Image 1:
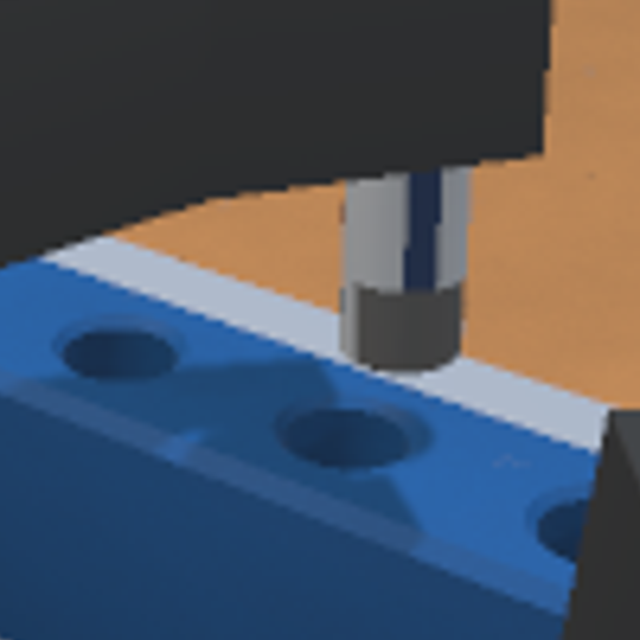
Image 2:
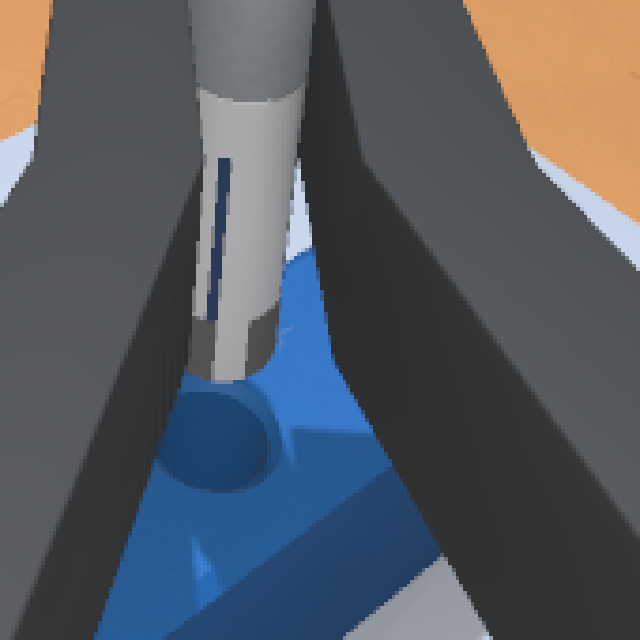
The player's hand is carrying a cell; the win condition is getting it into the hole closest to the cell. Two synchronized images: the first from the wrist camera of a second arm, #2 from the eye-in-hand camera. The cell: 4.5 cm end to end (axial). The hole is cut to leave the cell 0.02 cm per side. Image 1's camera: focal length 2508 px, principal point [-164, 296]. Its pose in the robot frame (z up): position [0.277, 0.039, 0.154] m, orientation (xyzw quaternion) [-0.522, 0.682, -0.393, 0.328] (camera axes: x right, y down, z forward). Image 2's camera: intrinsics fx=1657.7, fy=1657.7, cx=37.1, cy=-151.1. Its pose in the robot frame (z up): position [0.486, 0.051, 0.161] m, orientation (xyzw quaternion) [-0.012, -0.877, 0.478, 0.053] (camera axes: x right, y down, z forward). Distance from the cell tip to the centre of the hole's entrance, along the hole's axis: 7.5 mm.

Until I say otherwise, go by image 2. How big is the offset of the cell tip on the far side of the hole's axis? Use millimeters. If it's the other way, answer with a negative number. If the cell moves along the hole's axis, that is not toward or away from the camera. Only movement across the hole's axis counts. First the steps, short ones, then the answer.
Image 2: bottom at [217, 338], hole at [211, 432]
Image 1: bottom at [399, 350], hole at [346, 430]
Let g be the gap along the axis, d the offset away from image 2's camera, and s the offset to the right in image 2
s ≈ -1.2 mm
In image 2 it looks 8.0 mm out along the axis: 0.63 g + 0.77 d = 8.0
In image 1 it looks 4.1 mm across the axis (right is positive): 0.99 d + 0.13 s = 4.1
Solving: g = 7.4 mm, d = 4.3 mm
Final answer: +4.3
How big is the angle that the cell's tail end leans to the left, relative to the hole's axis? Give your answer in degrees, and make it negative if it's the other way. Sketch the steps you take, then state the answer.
Bottom at [217, 338]
30 mm back along its center line: [240, 87]
If it were straight, that would be at [269, 89]
The difference has a component of 28.5 px to the left
At about 12.37 px/mm, that's 28.5 / 12.37 = 2.3 mm
Its tail end leans asin(2.3 / 30) = 4° that way, so its bottom points to the right
Final answer: +4
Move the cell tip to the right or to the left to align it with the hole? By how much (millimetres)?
Right, 1.2 mm
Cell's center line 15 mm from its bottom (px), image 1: [407, 191]
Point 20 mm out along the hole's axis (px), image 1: [360, 229]
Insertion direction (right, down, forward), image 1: [0.04, 0.88, 0.48]
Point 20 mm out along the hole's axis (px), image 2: [244, 279]
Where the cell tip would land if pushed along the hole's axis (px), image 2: [206, 392]
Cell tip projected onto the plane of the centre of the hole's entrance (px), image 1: [393, 424]
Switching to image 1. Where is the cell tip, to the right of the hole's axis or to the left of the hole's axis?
Right
